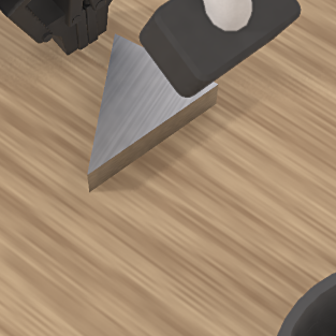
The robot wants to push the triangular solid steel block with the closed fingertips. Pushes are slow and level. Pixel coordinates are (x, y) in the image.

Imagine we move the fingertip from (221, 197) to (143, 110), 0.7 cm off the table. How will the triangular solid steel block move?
It slides along with almost no turn.
